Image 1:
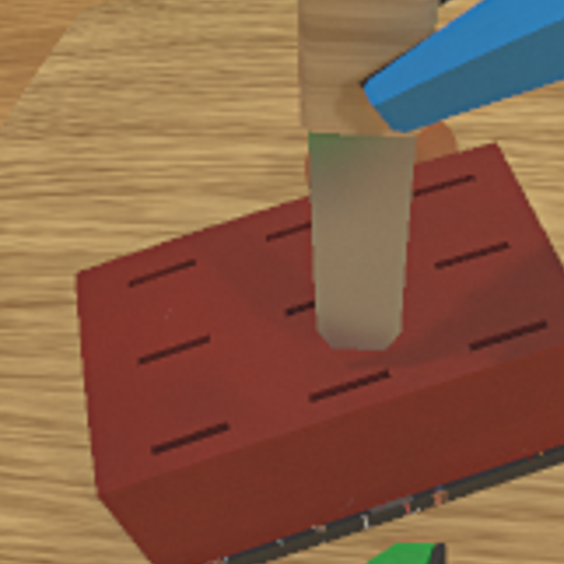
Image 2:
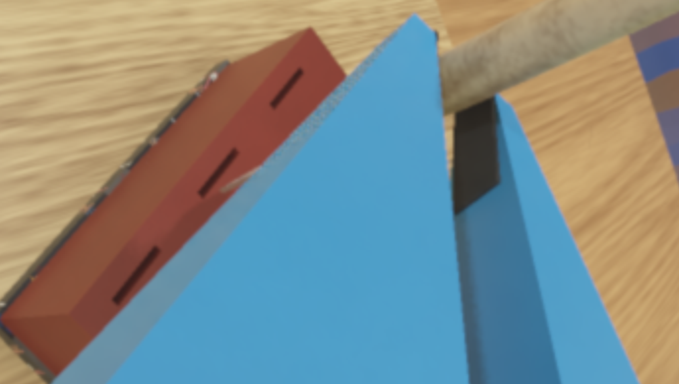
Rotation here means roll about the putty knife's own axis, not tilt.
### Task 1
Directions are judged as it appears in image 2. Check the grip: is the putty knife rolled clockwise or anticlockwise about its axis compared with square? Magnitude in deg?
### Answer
Clockwise, 24°
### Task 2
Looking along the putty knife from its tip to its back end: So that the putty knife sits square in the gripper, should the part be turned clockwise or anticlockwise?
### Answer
Clockwise
